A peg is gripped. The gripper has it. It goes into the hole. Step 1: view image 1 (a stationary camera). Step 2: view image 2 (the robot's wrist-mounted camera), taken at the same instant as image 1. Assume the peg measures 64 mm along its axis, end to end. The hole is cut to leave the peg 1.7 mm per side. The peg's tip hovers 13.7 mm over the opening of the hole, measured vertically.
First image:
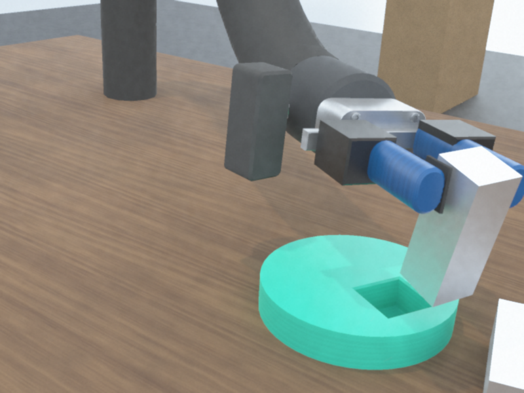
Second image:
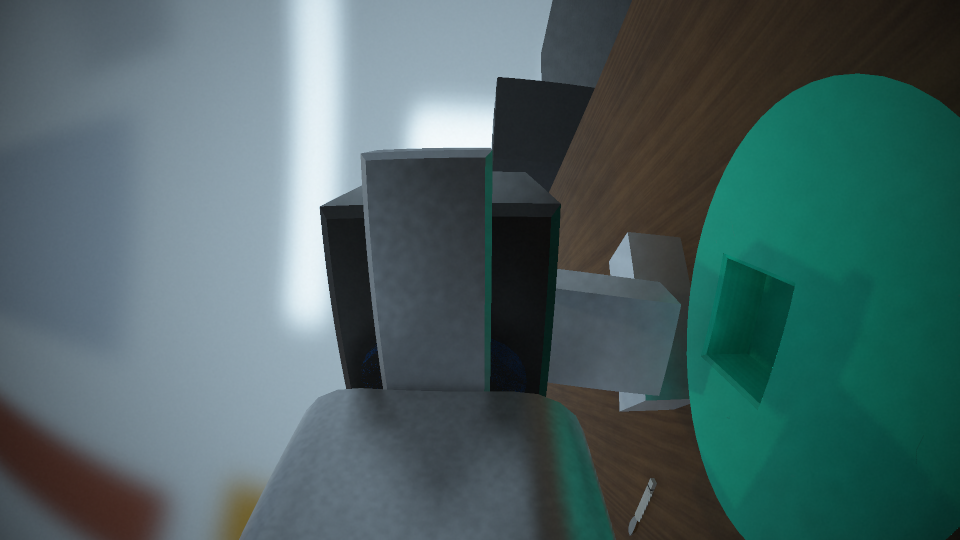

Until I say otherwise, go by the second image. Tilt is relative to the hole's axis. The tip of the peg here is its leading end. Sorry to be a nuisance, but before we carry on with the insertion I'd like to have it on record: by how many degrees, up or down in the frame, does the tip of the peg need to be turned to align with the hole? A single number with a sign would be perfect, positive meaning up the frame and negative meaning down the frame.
+5°
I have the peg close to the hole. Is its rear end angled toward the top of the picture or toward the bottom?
Top
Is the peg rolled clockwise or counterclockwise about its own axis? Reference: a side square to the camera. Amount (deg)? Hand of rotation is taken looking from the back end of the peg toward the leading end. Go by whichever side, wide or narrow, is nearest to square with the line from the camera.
18° clockwise
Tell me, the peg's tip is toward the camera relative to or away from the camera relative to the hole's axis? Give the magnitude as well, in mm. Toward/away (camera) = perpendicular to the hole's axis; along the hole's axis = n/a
18.2 mm away
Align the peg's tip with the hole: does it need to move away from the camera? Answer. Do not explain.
no
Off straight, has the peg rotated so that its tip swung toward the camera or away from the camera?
Toward the camera
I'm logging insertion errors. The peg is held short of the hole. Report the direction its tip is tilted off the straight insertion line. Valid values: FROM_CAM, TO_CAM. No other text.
TO_CAM
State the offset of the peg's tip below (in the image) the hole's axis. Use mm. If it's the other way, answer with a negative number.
+2.6
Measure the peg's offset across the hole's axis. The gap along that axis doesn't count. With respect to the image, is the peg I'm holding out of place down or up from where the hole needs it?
down
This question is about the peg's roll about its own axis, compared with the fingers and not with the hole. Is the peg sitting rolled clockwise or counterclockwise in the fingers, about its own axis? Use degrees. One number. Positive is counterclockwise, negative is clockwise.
+8
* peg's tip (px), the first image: [435, 283]
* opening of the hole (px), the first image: [394, 296]
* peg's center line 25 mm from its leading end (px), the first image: [451, 240]
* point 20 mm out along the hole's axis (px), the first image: [399, 259]
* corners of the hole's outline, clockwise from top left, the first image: [354, 288], [399, 277], [435, 304], [388, 317]
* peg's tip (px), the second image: [660, 335]
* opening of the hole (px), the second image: [742, 325]
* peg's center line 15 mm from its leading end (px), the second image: [606, 328]
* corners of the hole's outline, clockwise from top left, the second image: [724, 257], [791, 286], [756, 404], [703, 354]
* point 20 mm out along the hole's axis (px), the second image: [672, 324]
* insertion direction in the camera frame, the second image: [1.00, 0.07, 0.01]
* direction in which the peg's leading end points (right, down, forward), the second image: [0.97, 0.13, -0.19]
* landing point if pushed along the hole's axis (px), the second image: [702, 335]
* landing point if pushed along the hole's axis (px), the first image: [431, 309]
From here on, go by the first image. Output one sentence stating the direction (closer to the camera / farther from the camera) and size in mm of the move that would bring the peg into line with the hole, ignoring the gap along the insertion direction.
Move it 5.4 mm farther from the camera.
